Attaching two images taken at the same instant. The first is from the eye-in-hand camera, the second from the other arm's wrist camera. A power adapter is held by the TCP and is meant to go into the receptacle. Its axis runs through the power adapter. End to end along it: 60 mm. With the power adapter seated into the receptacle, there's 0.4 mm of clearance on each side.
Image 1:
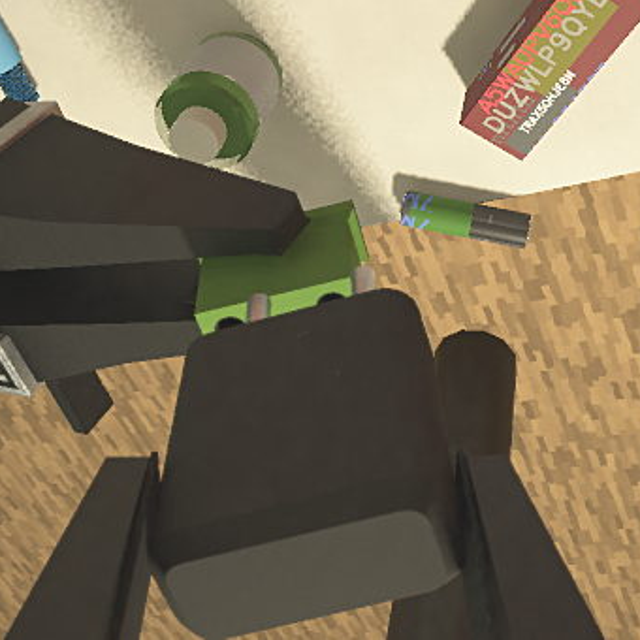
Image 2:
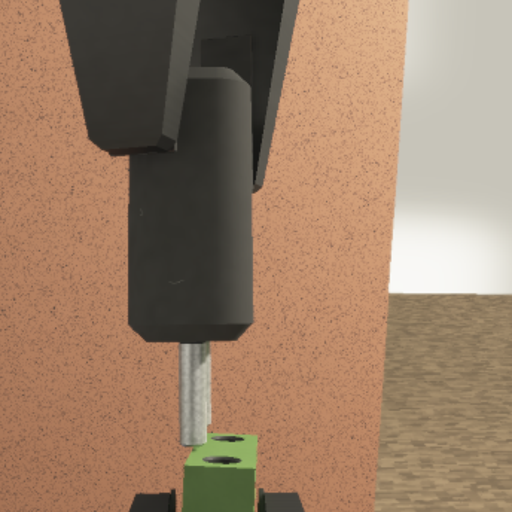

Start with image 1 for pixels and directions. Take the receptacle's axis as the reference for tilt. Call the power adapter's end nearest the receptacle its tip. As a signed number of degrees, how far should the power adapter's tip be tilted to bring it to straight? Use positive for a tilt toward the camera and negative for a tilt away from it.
+2.8°
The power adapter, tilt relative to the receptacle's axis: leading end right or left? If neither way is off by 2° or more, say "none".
none
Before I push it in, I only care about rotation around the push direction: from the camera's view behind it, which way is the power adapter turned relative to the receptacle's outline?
Counterclockwise
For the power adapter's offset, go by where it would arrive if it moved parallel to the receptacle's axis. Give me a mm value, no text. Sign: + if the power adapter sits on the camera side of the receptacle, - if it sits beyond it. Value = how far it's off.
7.0
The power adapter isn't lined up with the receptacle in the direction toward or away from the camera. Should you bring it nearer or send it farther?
Farther
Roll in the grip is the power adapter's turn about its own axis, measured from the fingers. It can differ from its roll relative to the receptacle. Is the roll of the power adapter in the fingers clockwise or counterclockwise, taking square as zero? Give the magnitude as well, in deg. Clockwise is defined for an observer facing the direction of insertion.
17.9° counterclockwise
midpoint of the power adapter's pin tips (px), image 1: (310, 288)
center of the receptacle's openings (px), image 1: (281, 317)
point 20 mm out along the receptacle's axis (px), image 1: (280, 397)
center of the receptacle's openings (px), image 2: (225, 448)
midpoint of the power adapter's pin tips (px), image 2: (196, 435)
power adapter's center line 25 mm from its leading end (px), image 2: (195, 289)
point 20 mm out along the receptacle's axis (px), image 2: (230, 324)
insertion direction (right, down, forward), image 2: [-0.04, 0.99, -0.10]
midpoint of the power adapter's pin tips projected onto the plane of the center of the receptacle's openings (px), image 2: (196, 439)
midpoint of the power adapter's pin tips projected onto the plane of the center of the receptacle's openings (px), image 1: (310, 285)
